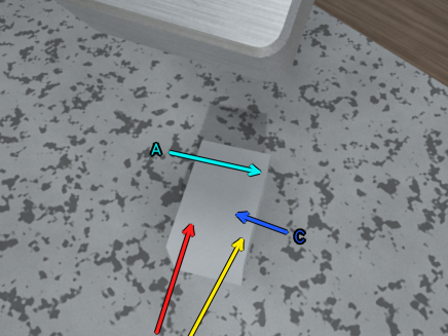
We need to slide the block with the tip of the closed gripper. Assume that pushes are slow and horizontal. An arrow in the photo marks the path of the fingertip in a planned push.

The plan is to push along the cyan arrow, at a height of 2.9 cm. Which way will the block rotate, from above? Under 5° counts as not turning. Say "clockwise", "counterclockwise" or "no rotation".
clockwise
